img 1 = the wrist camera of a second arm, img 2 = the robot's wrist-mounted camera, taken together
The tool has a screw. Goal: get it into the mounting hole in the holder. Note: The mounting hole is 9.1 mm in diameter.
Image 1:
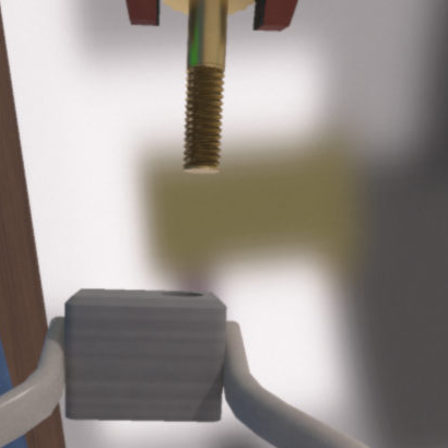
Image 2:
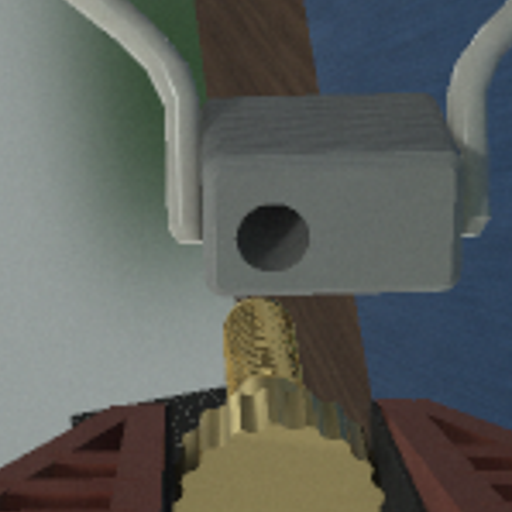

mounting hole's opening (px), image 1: [182, 294]
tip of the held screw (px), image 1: [201, 171]
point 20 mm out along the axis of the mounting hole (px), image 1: [185, 197]
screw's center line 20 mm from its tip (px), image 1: [205, 66]
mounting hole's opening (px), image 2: [273, 238]
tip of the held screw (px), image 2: [258, 328]
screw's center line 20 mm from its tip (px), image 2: [267, 413]
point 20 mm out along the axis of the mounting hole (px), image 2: [282, 305]
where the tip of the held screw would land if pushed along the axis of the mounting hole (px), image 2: [248, 240]
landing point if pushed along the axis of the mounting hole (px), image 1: [196, 294]
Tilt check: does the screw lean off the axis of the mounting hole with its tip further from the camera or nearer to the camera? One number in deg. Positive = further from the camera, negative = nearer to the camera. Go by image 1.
0
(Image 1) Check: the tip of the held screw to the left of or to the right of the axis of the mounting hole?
right
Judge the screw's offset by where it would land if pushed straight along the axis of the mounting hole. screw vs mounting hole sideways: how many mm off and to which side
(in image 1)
3 mm, right
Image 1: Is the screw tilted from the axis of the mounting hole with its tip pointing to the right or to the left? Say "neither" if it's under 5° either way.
neither
